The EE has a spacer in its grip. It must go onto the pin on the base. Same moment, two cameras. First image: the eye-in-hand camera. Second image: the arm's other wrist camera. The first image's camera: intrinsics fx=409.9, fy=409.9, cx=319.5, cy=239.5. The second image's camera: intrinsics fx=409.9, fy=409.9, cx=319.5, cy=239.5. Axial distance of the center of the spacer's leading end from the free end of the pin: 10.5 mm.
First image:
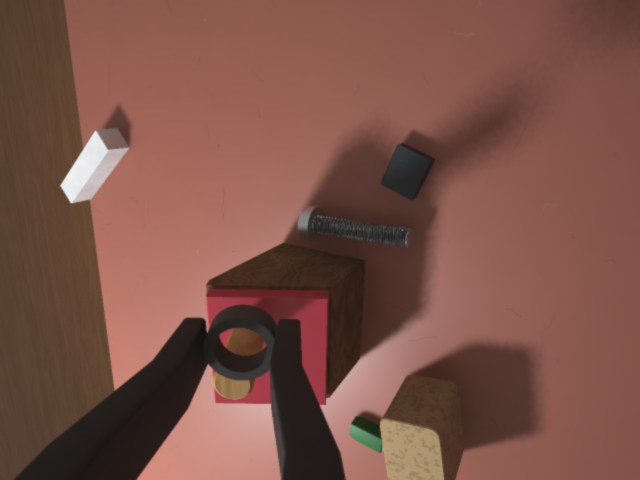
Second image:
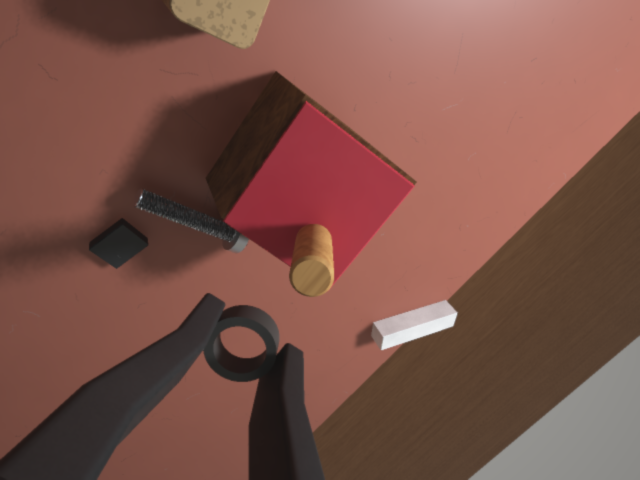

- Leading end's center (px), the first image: (244, 334)
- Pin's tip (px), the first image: (232, 384)
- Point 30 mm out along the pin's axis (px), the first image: (216, 435)
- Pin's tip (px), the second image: (311, 277)
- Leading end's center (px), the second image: (245, 336)
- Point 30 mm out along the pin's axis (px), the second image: (309, 313)
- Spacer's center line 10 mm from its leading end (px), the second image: (240, 349)
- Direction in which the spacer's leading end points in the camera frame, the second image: [0.02, -0.28, 0.96]
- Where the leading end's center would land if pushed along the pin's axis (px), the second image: (249, 323)
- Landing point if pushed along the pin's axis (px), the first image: (248, 321)
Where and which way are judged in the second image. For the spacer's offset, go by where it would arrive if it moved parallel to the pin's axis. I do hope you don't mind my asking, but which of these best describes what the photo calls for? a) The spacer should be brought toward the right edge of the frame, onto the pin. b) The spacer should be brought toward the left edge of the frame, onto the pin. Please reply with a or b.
a
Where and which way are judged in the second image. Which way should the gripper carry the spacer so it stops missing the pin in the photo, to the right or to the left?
It should carry it to the right.
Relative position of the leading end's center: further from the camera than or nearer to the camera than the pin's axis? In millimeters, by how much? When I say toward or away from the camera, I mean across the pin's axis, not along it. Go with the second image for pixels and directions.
Further, 26.6 mm
